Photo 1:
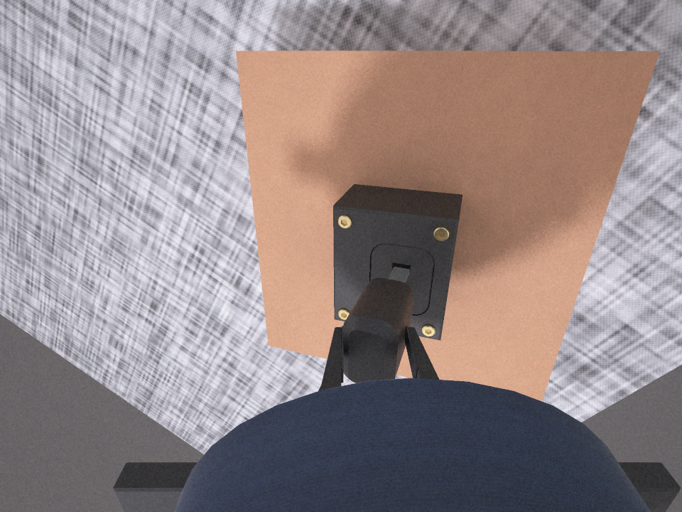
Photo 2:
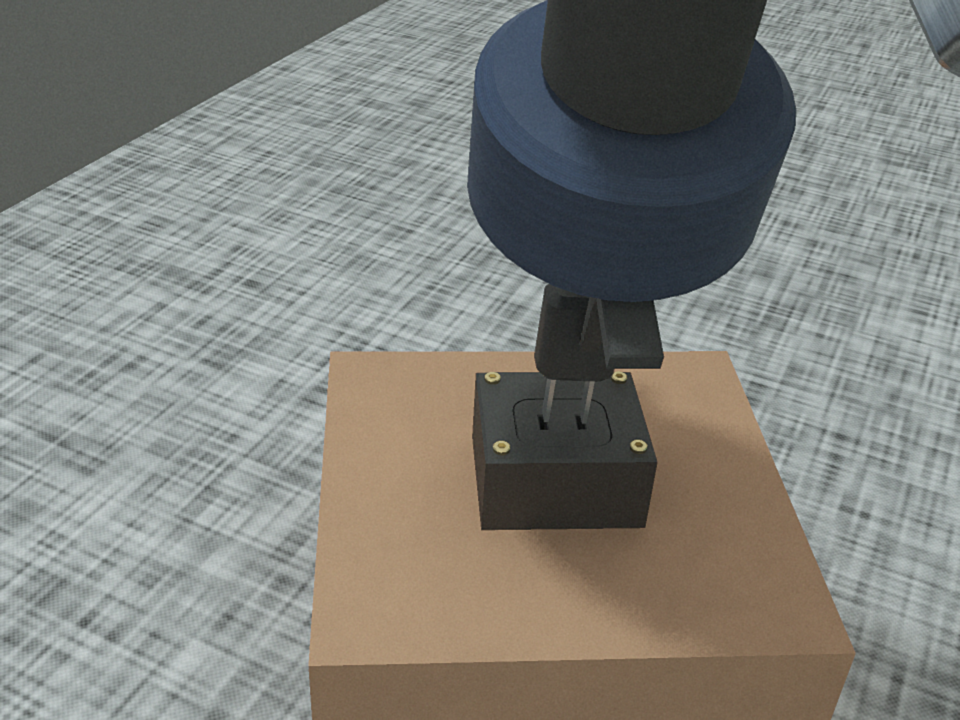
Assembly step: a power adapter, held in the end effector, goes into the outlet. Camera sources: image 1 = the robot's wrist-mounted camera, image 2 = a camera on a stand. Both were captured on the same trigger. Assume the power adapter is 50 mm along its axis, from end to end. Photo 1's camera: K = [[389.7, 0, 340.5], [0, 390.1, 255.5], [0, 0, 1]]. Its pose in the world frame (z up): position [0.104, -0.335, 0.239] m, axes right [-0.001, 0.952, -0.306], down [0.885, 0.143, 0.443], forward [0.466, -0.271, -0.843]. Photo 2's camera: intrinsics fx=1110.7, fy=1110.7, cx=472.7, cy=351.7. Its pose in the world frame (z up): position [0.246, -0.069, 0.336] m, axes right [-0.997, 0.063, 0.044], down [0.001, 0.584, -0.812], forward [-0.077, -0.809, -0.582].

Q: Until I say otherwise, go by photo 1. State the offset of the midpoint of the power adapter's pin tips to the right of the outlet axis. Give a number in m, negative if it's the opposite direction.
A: 0.0006
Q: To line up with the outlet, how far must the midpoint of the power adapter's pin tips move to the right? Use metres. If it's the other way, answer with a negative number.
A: -0.0006
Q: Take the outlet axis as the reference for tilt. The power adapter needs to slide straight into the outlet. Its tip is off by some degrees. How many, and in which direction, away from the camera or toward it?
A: 3 degrees, away from the camera.
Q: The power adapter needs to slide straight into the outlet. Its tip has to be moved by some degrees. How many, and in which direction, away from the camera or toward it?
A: 3 degrees, toward the camera.
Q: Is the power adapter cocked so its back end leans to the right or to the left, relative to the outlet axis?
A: Left
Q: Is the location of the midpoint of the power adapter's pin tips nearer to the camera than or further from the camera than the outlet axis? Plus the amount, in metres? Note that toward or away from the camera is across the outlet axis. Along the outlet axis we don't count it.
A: Nearer, 0.0005 m
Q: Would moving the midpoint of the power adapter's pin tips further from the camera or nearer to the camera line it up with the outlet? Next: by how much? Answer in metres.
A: Further, 0.0005 m
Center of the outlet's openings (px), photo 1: [400, 280]
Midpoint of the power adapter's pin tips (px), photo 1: [400, 283]
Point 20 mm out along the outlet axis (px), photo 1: [390, 307]
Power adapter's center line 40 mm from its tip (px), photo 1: [374, 340]
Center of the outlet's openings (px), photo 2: [561, 422]
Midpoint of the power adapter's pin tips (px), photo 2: [563, 417]
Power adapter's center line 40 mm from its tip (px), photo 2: [582, 316]
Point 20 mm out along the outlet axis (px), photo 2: [567, 374]
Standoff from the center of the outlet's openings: 0.0025 m
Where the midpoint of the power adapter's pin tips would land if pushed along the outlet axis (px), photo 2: [563, 423]
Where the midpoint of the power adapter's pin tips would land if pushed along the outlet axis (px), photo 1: [401, 280]
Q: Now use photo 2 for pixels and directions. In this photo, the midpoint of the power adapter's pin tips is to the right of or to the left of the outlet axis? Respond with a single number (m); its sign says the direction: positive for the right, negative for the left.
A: 0.0005
